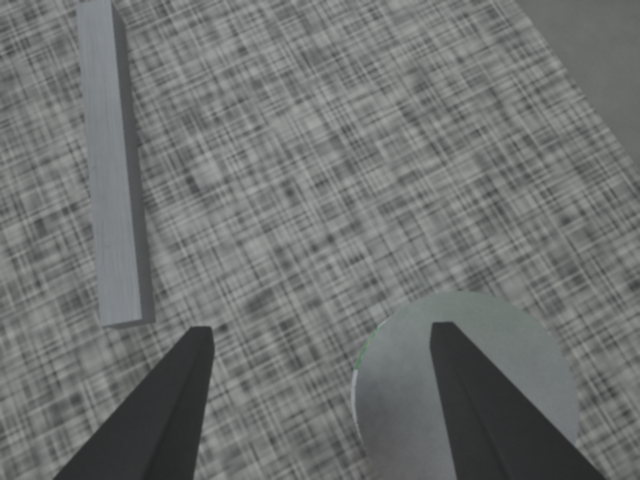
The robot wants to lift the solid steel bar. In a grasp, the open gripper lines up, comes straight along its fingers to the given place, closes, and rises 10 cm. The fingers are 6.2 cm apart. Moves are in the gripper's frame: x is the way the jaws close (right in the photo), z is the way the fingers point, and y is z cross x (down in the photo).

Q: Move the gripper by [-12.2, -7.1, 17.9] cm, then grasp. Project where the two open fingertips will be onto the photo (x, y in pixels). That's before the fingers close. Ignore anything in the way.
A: [22, 5] and [141, 3]

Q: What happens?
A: It swings in the fingers, since they grip too far from its center of mass.
